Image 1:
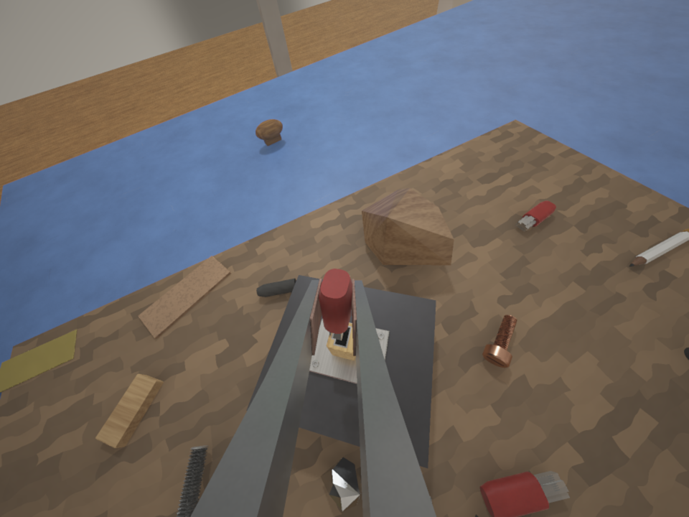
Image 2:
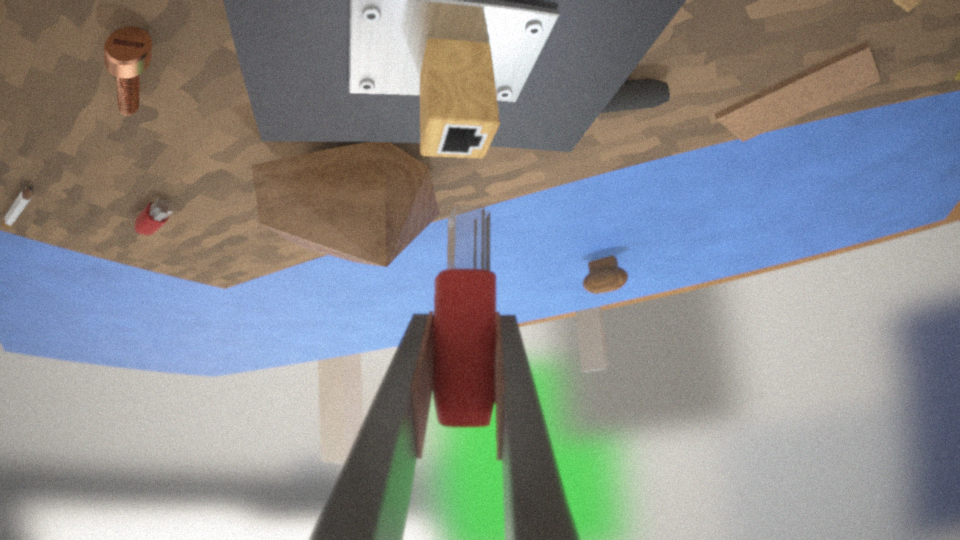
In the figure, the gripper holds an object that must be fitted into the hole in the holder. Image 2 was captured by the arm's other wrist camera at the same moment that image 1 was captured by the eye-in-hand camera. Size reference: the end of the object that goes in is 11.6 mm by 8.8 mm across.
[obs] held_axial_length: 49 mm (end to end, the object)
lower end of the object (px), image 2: (465, 212)
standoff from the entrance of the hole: 21.1 mm
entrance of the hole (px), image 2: (458, 140)
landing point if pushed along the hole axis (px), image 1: (341, 338)

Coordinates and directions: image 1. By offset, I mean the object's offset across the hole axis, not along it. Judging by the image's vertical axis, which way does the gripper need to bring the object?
Up

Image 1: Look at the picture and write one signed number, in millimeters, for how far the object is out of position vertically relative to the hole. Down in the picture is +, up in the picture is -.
+1.7 mm
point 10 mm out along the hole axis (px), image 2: (460, 174)
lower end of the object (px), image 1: (338, 329)

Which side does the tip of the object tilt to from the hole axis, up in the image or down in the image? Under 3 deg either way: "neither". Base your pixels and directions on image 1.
down
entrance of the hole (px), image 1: (342, 335)
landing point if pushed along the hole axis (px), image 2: (460, 136)
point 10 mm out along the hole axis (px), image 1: (341, 331)

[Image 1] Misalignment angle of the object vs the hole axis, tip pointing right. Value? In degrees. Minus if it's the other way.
-4.6
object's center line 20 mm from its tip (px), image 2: (464, 296)
